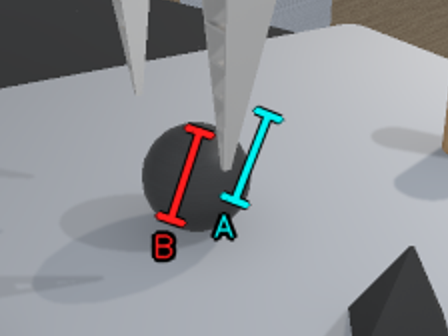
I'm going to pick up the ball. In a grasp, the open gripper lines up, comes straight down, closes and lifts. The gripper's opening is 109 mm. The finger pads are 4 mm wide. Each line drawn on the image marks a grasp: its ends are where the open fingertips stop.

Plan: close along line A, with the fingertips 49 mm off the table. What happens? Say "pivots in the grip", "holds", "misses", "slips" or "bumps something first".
misses
